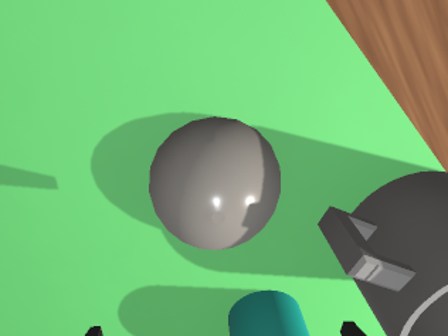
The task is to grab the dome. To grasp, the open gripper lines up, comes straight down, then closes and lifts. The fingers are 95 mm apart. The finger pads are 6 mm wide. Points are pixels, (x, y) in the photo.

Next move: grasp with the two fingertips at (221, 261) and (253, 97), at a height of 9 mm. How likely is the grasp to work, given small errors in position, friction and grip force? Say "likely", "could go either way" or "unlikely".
could go either way
